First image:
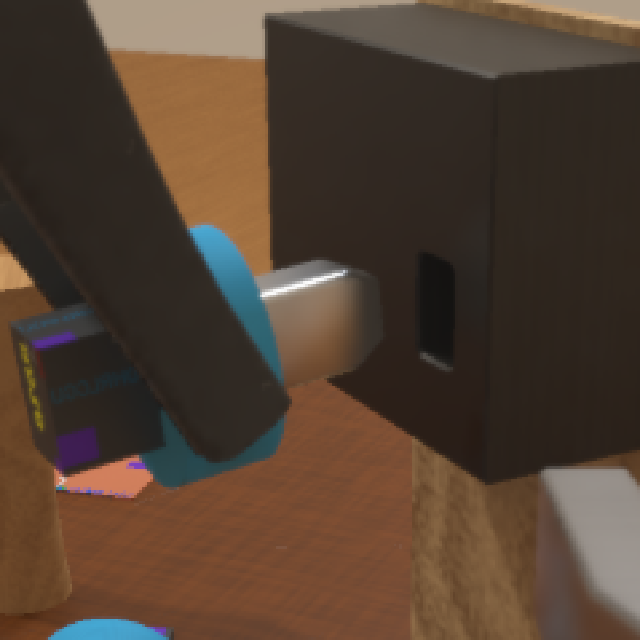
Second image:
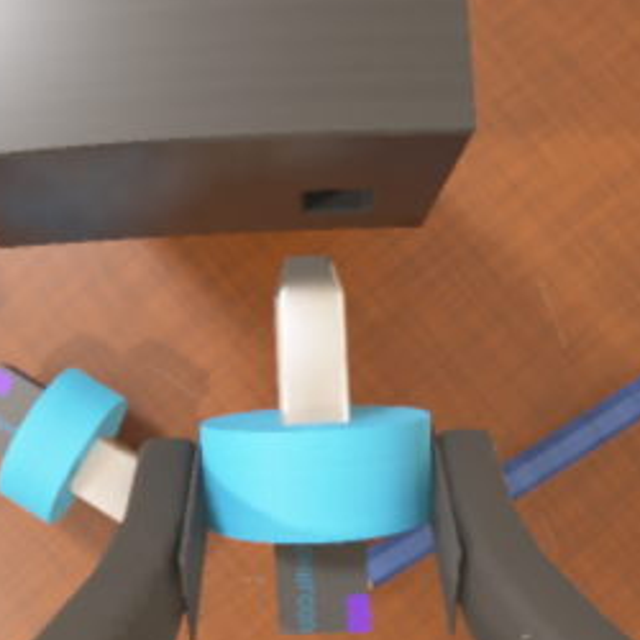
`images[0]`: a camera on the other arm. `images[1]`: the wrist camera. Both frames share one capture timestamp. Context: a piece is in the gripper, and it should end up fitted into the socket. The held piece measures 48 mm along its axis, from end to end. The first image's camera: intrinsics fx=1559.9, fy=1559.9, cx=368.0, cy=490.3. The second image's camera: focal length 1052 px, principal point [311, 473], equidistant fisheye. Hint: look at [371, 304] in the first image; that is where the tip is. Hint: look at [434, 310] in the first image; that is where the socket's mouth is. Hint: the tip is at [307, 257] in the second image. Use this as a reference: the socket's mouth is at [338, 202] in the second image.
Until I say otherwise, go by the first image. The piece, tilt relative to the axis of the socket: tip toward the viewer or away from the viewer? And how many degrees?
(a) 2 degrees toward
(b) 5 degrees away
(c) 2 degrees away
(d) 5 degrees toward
a

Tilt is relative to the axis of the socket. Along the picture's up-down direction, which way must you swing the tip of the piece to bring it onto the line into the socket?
Downward

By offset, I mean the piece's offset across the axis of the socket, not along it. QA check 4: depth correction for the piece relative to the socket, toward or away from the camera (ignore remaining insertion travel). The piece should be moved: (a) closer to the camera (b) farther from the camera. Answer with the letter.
a

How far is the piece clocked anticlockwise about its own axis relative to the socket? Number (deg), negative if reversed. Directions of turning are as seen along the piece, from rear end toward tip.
0

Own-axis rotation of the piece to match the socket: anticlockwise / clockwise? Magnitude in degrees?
0 degrees

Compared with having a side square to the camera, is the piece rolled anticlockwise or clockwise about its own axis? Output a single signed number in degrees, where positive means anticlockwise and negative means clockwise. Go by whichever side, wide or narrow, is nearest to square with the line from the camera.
-22

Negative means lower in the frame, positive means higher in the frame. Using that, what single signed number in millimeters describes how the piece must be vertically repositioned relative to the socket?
-2.2 mm

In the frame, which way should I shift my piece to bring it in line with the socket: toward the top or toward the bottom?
bottom
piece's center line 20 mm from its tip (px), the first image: [238, 342]
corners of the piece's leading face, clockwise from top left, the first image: [358, 269], [378, 279], [384, 340], [364, 329]
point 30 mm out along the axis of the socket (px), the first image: [231, 345]
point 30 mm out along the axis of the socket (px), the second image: [347, 430]
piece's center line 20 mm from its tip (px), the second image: [314, 411]
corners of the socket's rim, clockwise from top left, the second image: [302, 191], [376, 189], [370, 211], [303, 213]
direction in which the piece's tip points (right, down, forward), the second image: [-0.05, -0.99, -0.15]
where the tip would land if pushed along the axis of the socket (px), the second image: [305, 201]
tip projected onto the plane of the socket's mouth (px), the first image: [418, 296]

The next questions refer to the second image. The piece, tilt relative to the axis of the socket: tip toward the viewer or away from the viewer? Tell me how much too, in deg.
toward, 6 degrees

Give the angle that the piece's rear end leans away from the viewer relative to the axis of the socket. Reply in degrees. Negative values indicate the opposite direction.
6
